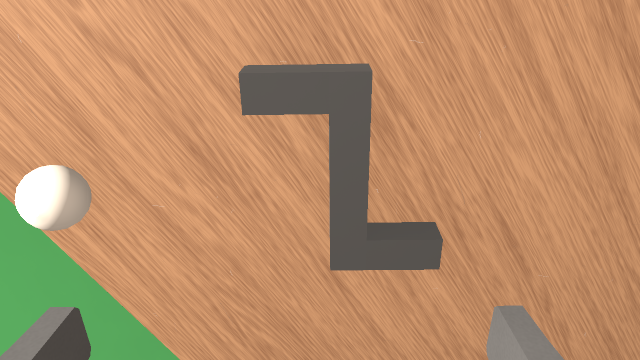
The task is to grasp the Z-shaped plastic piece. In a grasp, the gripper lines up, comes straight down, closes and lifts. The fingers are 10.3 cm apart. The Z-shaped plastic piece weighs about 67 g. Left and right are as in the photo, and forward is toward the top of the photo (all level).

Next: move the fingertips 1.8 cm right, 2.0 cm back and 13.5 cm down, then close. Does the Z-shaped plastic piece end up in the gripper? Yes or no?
Yes
